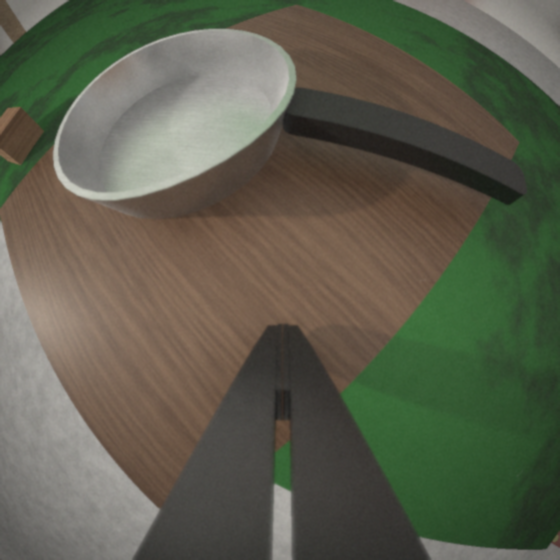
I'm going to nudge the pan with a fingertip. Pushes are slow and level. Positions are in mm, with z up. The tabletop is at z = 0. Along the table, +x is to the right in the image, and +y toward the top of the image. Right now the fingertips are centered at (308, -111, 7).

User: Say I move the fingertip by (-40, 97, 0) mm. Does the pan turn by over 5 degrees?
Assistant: No.

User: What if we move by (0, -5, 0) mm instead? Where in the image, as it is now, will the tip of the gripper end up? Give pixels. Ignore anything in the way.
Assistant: (282, 350)

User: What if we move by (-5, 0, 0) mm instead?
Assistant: (271, 338)

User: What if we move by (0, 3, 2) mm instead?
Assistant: (282, 331)

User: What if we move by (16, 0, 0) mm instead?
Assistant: (320, 338)

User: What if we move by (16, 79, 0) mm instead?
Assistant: (314, 174)
